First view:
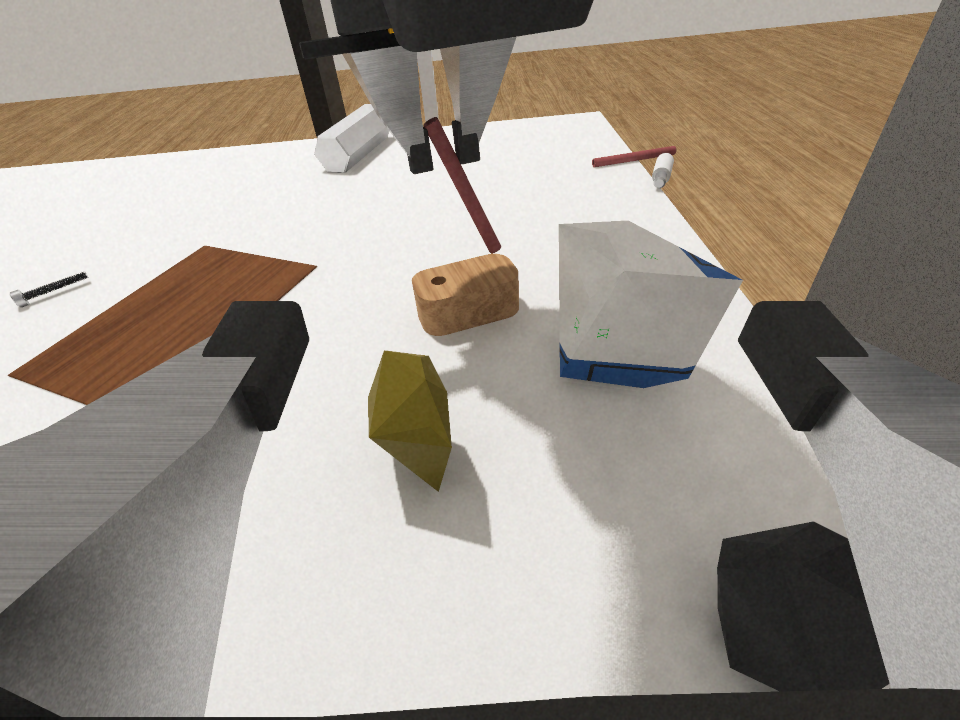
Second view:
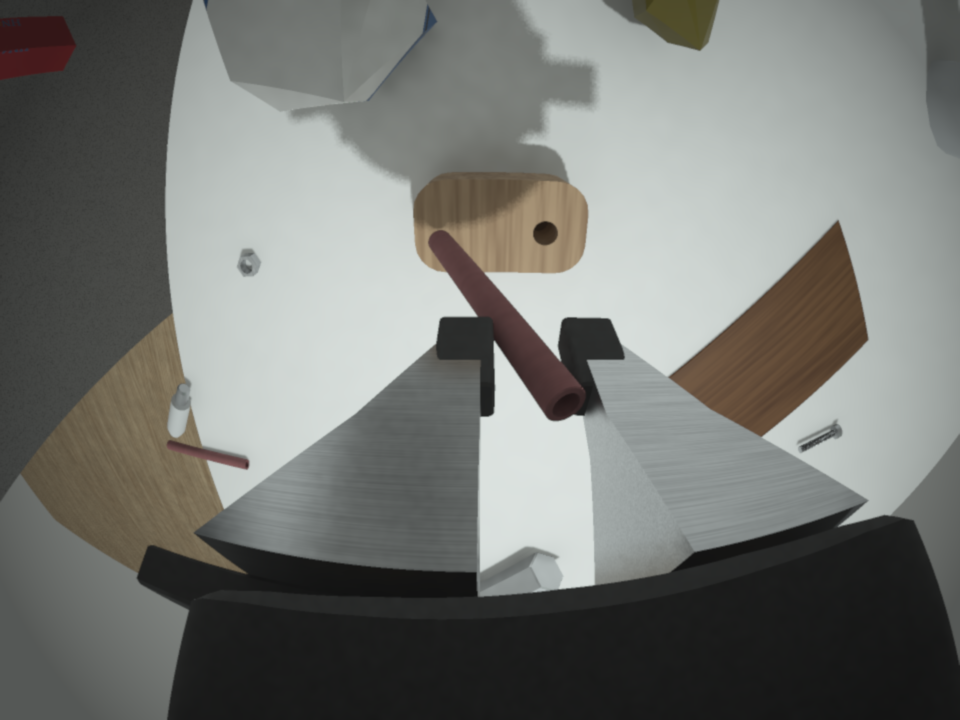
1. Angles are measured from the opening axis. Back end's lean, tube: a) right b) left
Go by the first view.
b
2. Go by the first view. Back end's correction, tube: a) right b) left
a
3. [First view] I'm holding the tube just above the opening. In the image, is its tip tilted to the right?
Yes
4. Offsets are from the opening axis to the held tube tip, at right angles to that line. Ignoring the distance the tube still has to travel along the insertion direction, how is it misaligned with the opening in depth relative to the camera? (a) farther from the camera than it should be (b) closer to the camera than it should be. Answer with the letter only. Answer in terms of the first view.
a
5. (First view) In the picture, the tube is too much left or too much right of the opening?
Too much right
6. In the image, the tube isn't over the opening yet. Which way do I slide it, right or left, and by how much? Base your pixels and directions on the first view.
Left, 32.8 mm
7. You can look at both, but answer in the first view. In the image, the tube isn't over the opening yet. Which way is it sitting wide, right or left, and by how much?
Right, 32.8 mm
